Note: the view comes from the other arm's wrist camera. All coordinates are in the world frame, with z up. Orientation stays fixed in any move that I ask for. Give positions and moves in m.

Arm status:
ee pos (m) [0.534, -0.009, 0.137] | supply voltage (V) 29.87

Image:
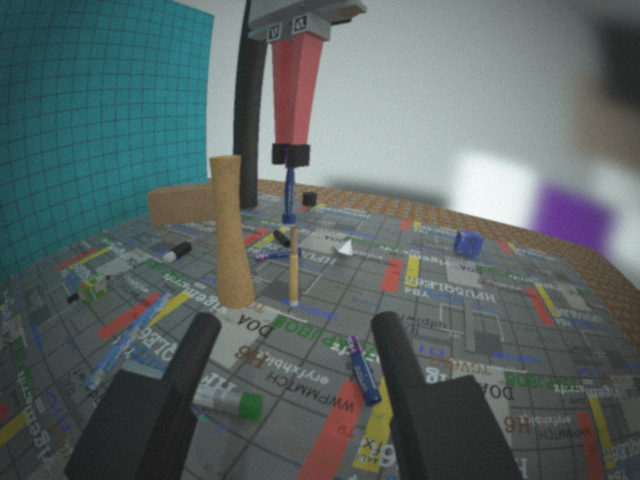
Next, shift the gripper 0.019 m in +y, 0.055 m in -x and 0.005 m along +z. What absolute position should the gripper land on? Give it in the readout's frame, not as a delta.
[0.479, 0.010, 0.142]
